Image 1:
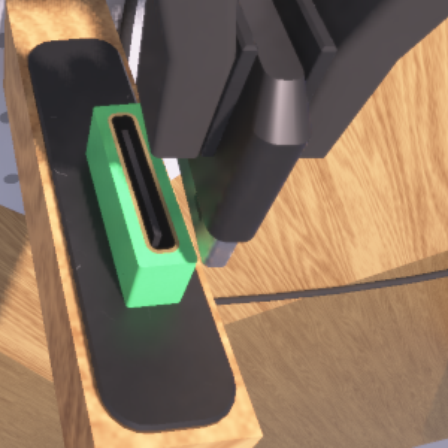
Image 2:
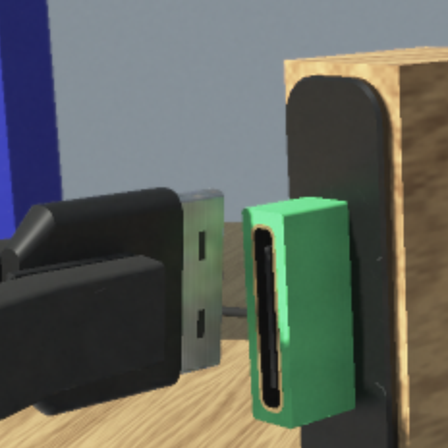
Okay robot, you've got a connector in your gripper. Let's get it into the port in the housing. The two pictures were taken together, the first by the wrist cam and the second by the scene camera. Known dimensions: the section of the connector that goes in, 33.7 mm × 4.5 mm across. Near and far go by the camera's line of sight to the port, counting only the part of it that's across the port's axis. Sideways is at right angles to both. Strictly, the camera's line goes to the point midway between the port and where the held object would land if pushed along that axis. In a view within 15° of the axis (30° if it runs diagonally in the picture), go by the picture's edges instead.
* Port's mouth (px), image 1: x=140, y=177
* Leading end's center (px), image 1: x=194, y=189
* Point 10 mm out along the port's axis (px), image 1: x=149, y=146
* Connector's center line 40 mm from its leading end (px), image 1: x=256, y=38
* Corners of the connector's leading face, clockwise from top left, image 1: x=167, y=123, x=188, y=123, x=227, y=268, x=202, y=268
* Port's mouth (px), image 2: x=267, y=319
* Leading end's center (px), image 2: x=215, y=277
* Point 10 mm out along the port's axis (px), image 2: x=225, y=329
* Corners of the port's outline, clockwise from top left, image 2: x=253, y=227, x=271, y=229, x=280, y=410, x=263, y=405
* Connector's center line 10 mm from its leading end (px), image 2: x=172, y=286
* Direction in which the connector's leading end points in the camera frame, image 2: [0.70, -0.16, 0.70]
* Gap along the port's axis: 5 mm
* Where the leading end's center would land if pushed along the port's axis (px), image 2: x=238, y=273
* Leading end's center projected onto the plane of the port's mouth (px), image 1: x=189, y=205
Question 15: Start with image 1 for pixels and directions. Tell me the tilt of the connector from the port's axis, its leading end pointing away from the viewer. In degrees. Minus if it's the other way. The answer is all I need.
1
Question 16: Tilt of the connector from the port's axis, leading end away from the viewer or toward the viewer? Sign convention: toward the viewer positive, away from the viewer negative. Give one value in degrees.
-1
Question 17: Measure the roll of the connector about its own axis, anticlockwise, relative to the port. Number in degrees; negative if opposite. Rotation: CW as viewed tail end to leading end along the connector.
-6
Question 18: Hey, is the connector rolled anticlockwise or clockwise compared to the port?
Clockwise
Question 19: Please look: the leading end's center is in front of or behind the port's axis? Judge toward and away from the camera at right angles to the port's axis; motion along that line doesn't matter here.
In front
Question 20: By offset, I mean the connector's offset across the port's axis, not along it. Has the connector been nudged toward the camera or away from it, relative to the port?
Toward it
